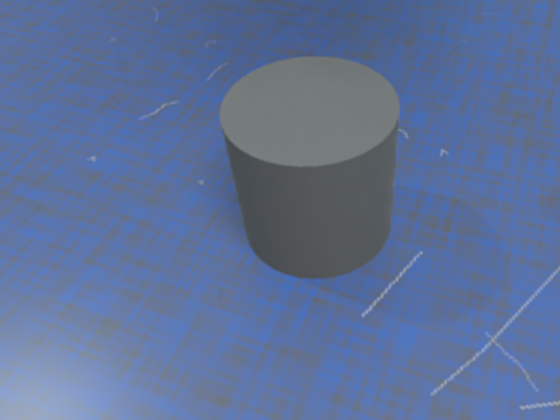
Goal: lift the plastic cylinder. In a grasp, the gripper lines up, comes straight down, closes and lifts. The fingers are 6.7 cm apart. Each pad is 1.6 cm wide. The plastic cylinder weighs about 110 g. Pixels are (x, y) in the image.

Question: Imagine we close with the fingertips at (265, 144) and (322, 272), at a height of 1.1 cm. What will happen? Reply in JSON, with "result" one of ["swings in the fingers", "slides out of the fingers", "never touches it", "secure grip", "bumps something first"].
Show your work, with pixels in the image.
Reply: Way in: clear.
The fingers overlap it by 4.2 cm from their tips.
Width at the pads: 5.4 cm
Once gripped, the pads press on it head-on.
Weight: about 110 g
Center of mass: (314, 167), 0.9 cm horizontally from the middle of where it's gripped
The pads can hold that.
Answer: {"result": "secure grip"}
